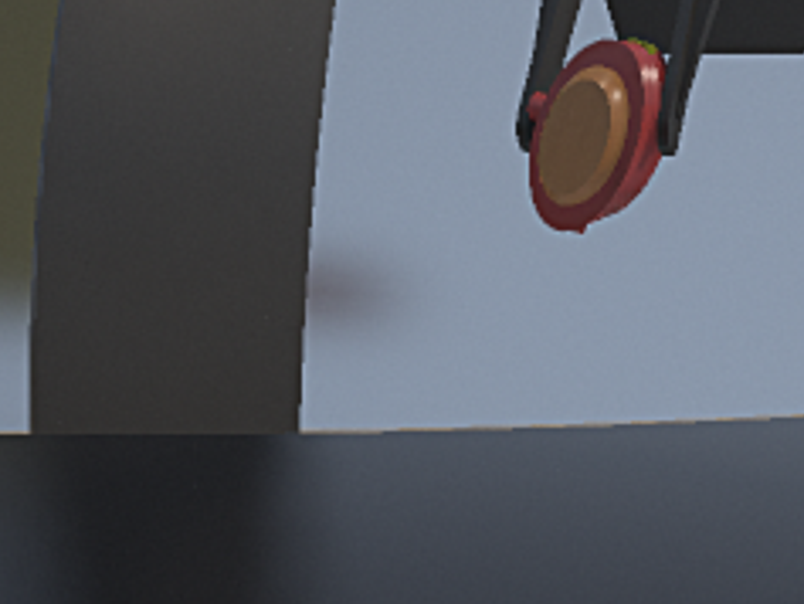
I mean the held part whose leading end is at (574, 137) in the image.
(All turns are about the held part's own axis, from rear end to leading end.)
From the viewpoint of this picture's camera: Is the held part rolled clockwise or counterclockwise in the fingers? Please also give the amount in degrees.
clockwise, 18 degrees
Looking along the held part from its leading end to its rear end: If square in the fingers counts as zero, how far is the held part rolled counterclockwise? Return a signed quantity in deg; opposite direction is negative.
-18
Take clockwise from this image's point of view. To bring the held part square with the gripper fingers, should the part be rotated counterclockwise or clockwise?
counterclockwise
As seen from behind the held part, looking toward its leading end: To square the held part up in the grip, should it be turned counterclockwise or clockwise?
clockwise
